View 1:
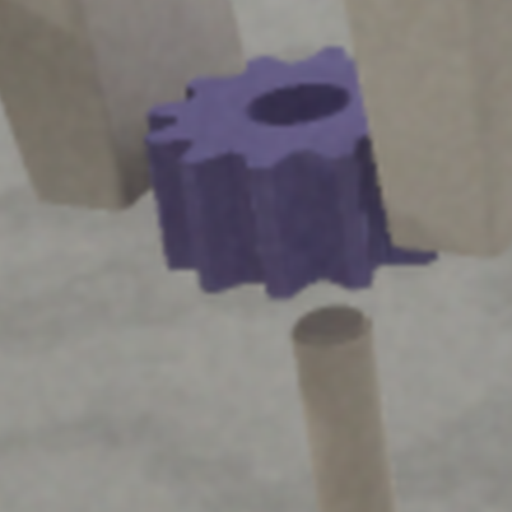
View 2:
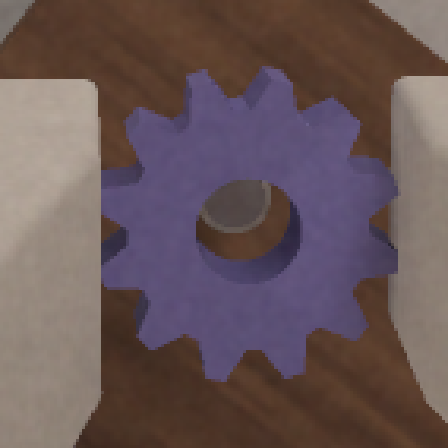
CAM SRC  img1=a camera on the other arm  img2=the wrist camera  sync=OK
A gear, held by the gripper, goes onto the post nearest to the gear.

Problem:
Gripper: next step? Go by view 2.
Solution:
It's lined up and straight, so guide it straight on.
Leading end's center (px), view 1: [316, 230]
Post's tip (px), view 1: [330, 320]
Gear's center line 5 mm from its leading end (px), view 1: [306, 159]
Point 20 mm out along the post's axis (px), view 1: [288, 32]
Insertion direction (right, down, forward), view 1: [0.13, 0.94, 0.33]
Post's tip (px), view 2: [234, 197]
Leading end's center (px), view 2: [239, 210]
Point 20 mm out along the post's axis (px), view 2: [254, 244]
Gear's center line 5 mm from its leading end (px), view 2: [244, 222]
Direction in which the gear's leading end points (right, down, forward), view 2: [0.02, -0.11, 0.99]
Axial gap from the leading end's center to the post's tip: 6 mm
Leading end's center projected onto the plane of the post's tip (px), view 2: [233, 197]
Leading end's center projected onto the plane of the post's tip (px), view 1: [329, 320]
